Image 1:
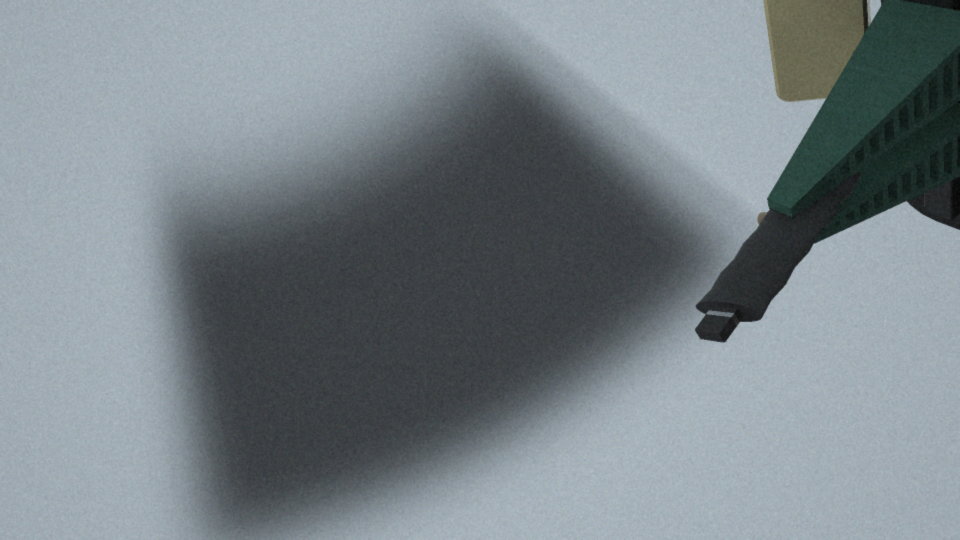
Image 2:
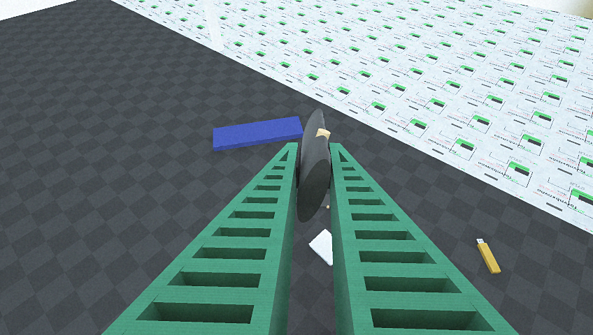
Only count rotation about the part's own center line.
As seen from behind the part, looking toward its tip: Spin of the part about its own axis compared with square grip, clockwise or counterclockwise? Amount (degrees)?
clockwise, 18°
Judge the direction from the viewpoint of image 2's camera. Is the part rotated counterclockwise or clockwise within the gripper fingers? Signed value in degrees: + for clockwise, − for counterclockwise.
18
